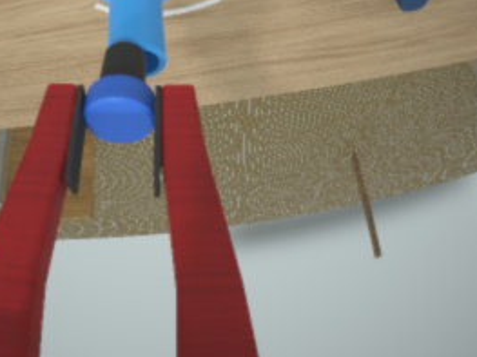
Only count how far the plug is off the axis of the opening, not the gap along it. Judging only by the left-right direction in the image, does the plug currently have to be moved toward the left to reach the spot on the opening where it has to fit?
No
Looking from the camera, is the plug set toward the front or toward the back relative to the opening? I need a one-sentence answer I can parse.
It is set toward the front.
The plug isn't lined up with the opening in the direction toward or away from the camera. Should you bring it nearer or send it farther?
Farther
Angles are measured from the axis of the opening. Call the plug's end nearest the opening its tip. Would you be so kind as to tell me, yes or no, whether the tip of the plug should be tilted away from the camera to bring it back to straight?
No
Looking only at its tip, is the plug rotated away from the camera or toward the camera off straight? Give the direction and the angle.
Away from the camera, 10.7°
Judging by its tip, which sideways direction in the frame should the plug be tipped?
Left
